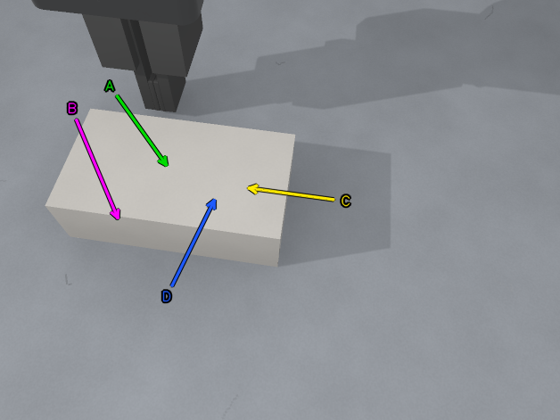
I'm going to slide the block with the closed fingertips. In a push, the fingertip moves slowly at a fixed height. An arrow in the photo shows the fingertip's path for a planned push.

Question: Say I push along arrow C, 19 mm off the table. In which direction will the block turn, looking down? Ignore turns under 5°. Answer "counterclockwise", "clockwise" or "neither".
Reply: neither
